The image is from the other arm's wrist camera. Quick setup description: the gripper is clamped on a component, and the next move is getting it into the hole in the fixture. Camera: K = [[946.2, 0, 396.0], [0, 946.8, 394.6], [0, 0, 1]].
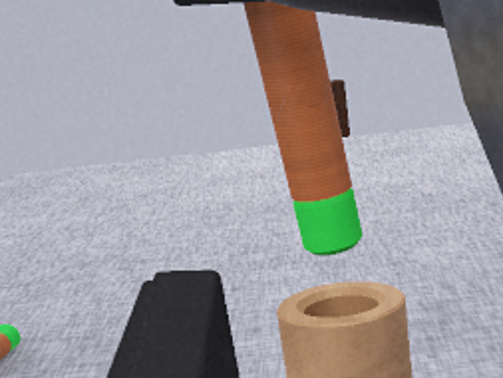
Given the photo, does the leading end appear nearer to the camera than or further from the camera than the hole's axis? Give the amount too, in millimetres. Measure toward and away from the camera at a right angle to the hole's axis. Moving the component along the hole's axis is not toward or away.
4 mm further
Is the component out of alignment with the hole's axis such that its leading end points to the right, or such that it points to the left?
right
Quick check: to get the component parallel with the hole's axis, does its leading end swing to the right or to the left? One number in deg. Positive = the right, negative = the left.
-6
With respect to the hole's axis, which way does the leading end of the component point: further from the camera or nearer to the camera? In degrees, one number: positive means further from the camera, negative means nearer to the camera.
4
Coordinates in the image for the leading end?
(334, 246)
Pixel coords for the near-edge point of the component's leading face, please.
(335, 254)
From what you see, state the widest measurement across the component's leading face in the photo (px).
48
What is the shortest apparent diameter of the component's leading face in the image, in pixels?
16
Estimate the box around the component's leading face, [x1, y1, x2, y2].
[311, 236, 357, 255]
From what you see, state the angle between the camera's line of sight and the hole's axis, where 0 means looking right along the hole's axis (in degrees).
71
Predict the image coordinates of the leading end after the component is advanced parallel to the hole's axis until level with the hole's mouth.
(340, 292)
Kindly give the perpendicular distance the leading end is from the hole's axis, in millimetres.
4
